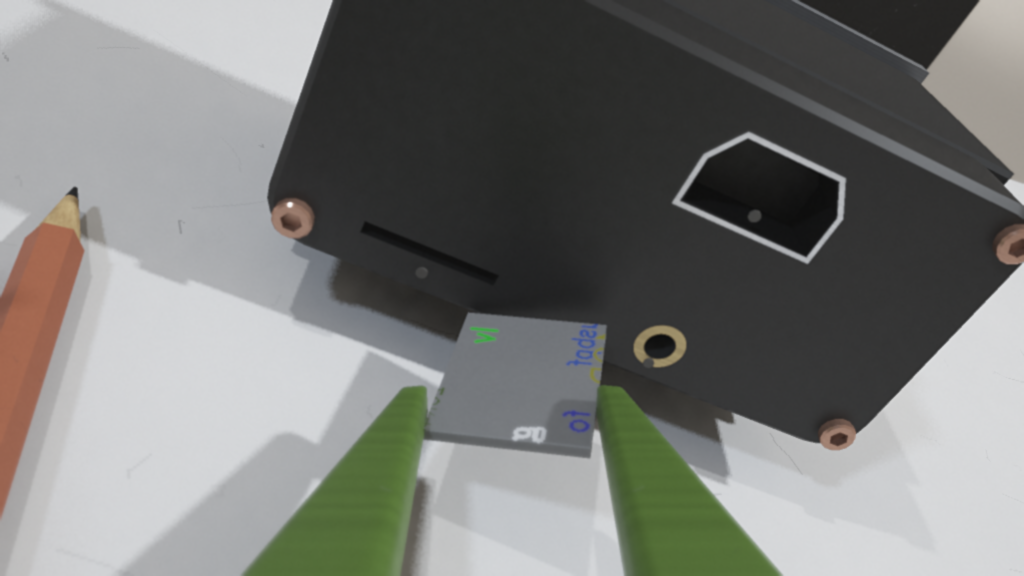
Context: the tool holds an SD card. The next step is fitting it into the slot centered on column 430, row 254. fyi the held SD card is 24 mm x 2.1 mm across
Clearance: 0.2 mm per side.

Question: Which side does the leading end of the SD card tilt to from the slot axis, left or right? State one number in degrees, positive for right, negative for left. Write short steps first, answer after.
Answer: Leading end at (536, 323)
30 mm back along its center line: (508, 435)
If it were straight, that would be at (536, 446)
The difference has a component of 29.9 px left
At about 6.97 px/mm, that's 29.9 / 6.97 = 4.3 mm
Its rear end leans asin(4.3 / 30) = 8° that way, so its leading end points right
Answer: 8

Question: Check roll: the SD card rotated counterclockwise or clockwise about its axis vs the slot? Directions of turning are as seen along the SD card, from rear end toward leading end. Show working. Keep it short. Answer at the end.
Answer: Across its leading end, its midline runs from (468, 317) to (606, 329)
Matched to the slot, that would run from (474, 292) to (597, 353)
So it's rolled about 25° counterclockwise
Answer: counterclockwise

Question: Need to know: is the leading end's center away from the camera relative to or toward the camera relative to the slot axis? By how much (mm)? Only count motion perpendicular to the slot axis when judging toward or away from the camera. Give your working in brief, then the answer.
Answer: Leading end at (536, 323), slot at (430, 254)
Gap along the axis ≈ 2.7 mm
Pushed straight in, it lands at (536, 314)
Its miss has a component of 50.4 px away from the camera
Scale that way ≈ 4.84 px/mm
Offset = 50.4 / 4.84 = 10.4 mm
Answer: away, 10.4 mm

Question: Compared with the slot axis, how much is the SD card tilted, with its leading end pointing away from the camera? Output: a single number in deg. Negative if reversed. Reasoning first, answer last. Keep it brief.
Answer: Leading end at (536, 323)
30 mm back along its center line: (508, 435)
If it were straight, that would be at (536, 446)
The difference has a component of 7.6 px toward the camera
At about 5.11 px/mm, that's 7.6 / 5.11 = 1.5 mm
Its rear end leans asin(1.5 / 30) = 3° that way, so its leading end points away from the camera
Answer: 3

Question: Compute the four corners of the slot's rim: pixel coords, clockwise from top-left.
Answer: (364, 220), (499, 275), (493, 285), (359, 232)

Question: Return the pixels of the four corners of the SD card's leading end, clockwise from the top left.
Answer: (468, 312), (606, 324), (605, 334), (468, 322)

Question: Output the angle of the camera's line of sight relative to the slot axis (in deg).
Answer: 32°

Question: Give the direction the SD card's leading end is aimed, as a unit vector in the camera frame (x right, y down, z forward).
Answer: [0.16, -0.50, 0.85]
